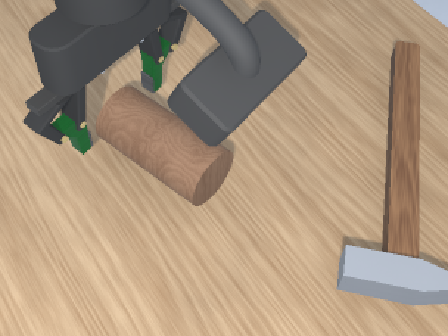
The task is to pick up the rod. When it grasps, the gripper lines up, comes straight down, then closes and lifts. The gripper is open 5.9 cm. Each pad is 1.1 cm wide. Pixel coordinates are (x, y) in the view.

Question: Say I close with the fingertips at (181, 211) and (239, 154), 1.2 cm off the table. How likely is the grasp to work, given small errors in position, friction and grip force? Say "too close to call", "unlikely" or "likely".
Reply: likely
